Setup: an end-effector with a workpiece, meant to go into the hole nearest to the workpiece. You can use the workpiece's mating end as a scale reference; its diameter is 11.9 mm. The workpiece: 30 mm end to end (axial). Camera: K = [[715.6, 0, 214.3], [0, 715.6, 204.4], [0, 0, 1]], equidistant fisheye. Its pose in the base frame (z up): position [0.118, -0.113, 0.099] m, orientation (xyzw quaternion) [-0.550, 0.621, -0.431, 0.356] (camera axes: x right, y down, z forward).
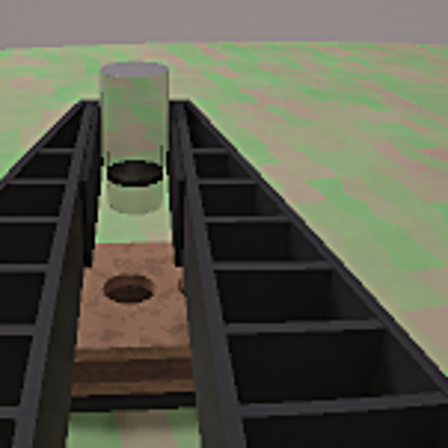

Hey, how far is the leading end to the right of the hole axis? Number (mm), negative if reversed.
+1.6
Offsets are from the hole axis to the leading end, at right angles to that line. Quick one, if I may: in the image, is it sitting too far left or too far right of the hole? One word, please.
right
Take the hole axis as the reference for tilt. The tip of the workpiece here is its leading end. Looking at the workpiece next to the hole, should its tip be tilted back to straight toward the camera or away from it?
Its tip should be tilted back away from the camera.
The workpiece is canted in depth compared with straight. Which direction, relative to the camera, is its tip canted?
Toward the camera
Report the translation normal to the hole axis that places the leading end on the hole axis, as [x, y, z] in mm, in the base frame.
[0.3, 1.6, 0.0]
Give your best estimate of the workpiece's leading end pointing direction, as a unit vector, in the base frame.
[0.03, -0.01, -1.00]
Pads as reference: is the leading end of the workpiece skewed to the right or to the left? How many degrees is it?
1° right
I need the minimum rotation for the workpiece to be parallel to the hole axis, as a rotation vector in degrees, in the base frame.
[0, -4, 0]
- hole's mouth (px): x=129, y=288
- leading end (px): x=135, y=204
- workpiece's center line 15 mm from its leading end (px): x=134, y=138
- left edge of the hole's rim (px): x=102, y=288
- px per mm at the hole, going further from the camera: 2.4
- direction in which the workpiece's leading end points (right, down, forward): [-0.03, 0.91, 0.41]
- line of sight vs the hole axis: 56°
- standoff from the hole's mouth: 22.2 mm
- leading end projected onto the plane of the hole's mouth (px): x=136, y=288
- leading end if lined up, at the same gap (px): x=128, y=203
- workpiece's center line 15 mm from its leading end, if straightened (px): x=135, y=139
